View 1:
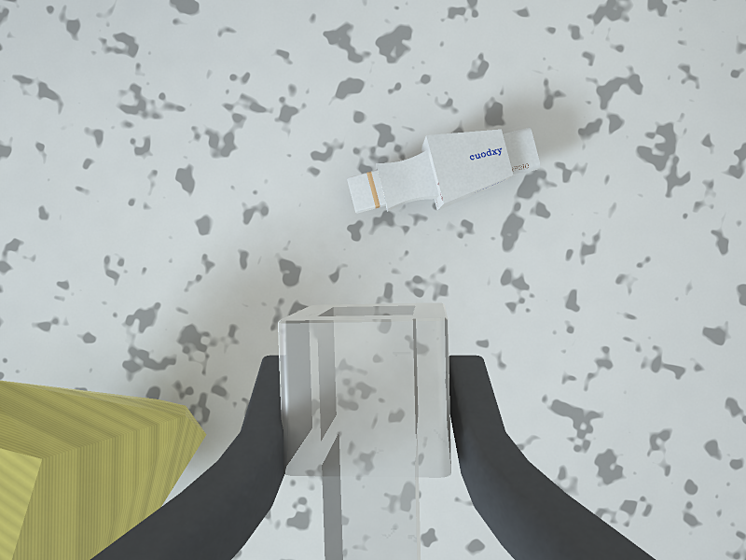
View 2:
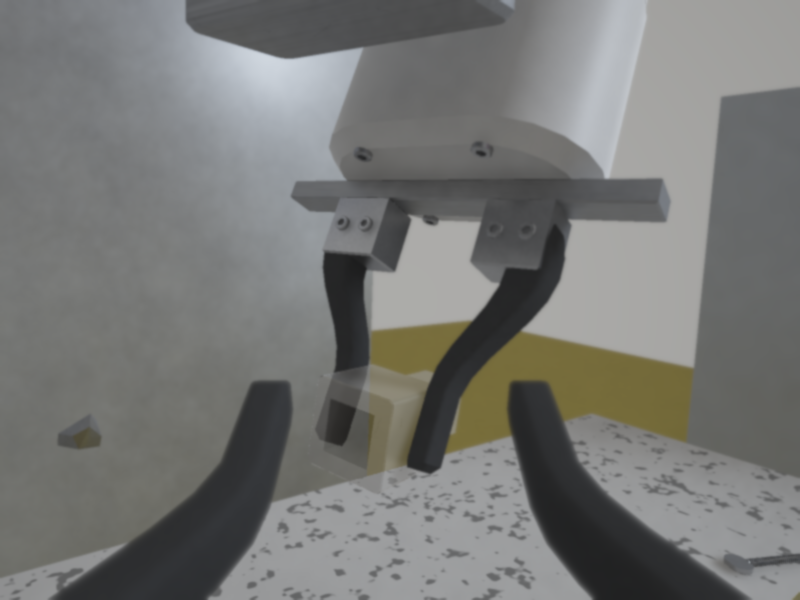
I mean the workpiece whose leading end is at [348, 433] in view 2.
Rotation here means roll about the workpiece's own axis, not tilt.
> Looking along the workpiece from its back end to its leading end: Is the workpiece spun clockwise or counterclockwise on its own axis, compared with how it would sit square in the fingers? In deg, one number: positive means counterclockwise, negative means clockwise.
6
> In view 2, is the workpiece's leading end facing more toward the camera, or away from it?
toward
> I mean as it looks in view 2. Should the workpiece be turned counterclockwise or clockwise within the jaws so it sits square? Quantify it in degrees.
counterclockwise, 6 degrees
